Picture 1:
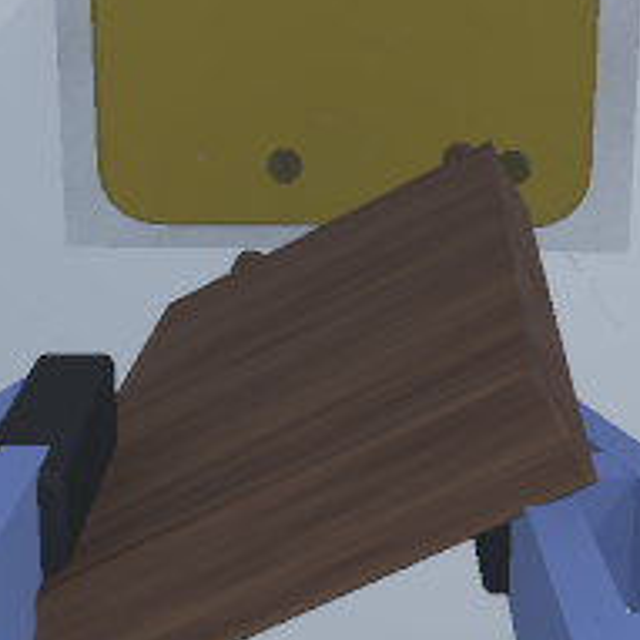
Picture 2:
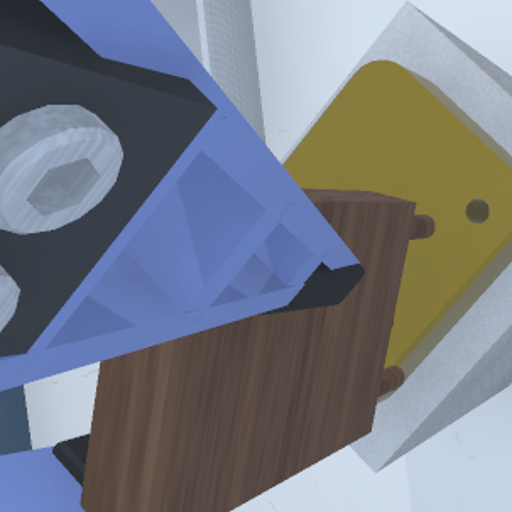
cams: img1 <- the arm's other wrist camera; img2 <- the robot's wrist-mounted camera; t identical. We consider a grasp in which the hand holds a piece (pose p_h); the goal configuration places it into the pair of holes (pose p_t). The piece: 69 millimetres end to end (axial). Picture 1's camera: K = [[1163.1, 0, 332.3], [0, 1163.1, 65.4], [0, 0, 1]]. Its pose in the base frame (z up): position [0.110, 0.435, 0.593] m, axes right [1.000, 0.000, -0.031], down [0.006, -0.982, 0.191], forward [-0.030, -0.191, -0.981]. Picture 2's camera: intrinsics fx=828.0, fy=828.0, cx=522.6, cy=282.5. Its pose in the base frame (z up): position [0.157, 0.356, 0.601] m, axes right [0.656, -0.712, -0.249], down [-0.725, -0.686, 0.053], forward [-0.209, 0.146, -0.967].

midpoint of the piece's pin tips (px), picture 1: (354, 211)
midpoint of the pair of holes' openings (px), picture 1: (398, 167)
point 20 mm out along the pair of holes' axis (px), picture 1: (402, 218)
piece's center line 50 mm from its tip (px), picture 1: (311, 408)
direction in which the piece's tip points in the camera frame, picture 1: [0.09, -0.18, 0.98]
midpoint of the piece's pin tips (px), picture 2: (410, 302)
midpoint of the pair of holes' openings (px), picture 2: (429, 266)
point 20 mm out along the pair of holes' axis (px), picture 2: (386, 271)
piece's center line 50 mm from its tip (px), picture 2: (244, 346)
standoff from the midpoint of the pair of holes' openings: 7 mm
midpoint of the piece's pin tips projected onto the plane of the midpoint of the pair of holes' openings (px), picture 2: (424, 299)
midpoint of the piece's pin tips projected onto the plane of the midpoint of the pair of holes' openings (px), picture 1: (355, 194)
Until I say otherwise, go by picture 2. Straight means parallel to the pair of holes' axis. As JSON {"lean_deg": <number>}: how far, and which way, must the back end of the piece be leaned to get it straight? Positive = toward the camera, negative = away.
{"lean_deg": 3}
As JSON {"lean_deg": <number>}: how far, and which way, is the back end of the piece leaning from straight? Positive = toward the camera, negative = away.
{"lean_deg": -3}
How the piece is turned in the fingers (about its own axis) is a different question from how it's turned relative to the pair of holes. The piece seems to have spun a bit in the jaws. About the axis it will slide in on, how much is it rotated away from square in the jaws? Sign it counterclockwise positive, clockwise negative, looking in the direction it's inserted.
29°
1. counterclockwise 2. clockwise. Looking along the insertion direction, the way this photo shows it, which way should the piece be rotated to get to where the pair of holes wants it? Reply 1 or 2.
2
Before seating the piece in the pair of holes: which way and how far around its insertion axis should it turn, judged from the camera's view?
clockwise 29°
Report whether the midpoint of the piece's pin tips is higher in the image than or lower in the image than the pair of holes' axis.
lower
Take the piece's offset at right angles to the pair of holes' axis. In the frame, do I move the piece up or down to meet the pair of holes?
up
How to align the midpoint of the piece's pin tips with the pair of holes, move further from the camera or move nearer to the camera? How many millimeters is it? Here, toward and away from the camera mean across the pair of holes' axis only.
nearer, 2 mm
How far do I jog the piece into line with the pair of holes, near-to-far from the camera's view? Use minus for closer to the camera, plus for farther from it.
-2 mm
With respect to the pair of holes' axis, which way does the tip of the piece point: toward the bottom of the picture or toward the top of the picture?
up
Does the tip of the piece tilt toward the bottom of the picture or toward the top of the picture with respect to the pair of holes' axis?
up
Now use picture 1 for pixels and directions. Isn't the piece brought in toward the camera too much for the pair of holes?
No
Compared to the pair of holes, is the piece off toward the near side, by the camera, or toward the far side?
Toward the far side, 3 mm.
